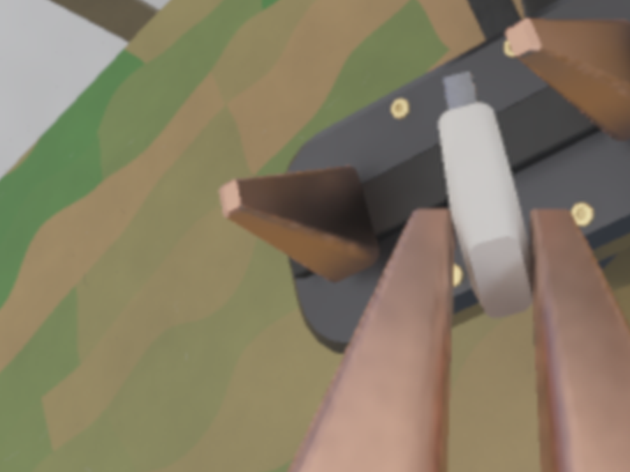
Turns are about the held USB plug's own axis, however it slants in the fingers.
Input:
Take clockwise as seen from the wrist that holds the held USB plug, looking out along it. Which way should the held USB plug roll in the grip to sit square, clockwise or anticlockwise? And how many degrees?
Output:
12° clockwise
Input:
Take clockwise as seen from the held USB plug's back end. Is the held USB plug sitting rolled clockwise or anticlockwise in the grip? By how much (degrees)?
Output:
12° anticlockwise
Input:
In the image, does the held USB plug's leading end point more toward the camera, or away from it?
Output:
Away
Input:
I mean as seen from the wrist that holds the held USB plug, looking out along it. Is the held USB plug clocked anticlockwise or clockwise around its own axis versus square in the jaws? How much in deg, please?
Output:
12° anticlockwise
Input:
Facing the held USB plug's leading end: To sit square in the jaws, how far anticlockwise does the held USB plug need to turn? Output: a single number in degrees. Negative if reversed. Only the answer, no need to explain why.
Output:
12
